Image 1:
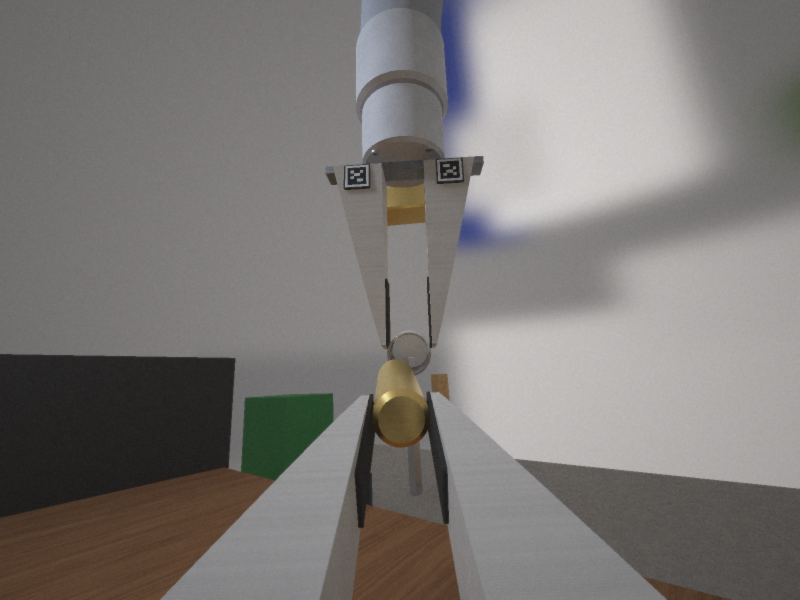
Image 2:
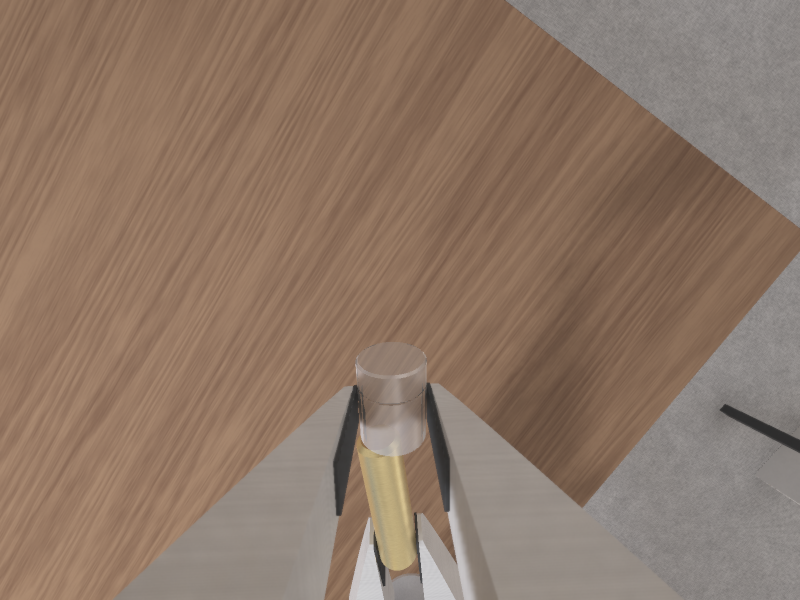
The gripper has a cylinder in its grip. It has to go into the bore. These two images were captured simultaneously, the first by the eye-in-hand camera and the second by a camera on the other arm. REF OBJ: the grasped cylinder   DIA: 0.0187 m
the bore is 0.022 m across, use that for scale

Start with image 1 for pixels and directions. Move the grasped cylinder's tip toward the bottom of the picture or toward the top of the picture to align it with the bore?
up
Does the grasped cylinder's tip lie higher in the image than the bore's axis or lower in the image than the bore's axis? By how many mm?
10.3 mm lower
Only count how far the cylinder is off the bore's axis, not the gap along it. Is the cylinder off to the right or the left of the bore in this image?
The left
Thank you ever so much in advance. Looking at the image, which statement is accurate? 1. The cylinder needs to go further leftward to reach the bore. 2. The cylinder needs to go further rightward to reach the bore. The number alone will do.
2
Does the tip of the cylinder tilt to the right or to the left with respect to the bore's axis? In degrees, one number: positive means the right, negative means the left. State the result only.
-6
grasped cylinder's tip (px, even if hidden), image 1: x=395, y=376
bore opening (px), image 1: x=408, y=354
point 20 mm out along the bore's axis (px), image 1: x=407, y=359
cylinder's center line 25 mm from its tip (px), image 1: x=397, y=386
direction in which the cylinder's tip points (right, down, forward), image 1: [-0.04, 0.04, 1.00]
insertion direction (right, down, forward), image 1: [0.07, 0.04, 1.00]
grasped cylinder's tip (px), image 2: x=377, y=436
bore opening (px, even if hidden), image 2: x=393, y=430
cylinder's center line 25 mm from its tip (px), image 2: x=385, y=481
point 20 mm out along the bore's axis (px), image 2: x=394, y=471
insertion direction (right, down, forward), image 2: [-0.02, -0.94, -0.34]
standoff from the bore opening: 11.6 mm
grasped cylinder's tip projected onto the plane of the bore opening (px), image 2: x=376, y=414
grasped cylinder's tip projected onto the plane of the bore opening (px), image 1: x=397, y=372
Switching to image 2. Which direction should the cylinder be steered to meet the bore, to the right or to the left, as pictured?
It should be steered to the right.
